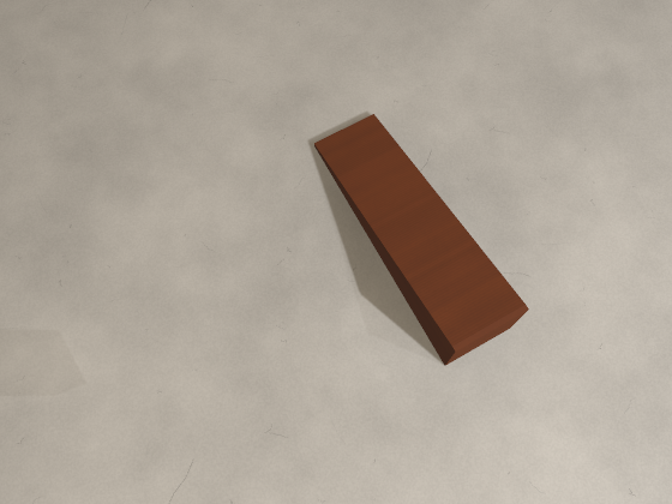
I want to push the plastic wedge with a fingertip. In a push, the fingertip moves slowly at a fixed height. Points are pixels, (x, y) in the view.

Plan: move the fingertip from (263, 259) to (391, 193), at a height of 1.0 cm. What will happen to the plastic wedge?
It slides, and turns clockwise by about 20° (seen from above).
